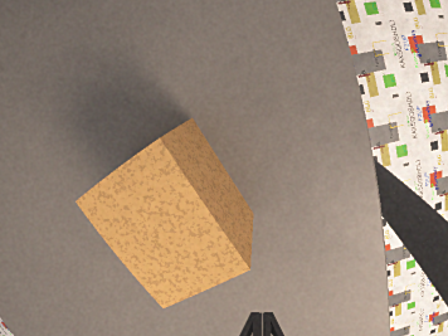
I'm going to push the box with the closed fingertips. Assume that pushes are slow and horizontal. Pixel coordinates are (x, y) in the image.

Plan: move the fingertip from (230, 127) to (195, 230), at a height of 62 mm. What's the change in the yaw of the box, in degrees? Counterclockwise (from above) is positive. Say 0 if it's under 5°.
-21
